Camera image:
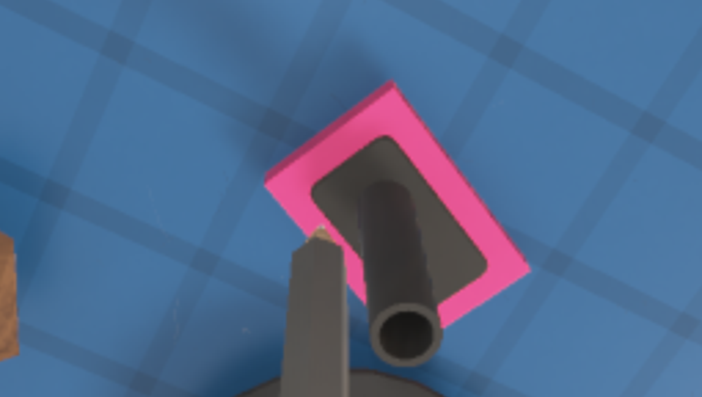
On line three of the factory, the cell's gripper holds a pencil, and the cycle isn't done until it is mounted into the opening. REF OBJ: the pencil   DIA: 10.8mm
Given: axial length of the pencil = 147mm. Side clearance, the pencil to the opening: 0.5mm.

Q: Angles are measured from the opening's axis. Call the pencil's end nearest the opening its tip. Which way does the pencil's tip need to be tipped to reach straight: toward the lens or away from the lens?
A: Away from the lens, by 2°.
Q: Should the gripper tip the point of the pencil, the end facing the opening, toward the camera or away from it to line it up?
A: Away from it
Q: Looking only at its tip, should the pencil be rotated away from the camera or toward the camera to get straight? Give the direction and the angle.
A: Away from the camera, 2°
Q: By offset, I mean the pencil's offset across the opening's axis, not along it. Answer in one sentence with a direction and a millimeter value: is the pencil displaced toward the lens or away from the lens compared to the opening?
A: It is displaced 29.9 mm toward the lens.
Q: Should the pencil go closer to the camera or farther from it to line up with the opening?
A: Farther
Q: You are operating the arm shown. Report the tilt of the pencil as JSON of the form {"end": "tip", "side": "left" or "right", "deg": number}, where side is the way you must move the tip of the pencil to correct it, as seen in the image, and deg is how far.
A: {"end": "tip", "side": "left", "deg": 2}
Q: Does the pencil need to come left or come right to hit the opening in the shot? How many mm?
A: Right, 14.9 mm
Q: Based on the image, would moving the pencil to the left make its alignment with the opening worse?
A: Yes
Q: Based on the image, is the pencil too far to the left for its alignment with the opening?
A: Yes
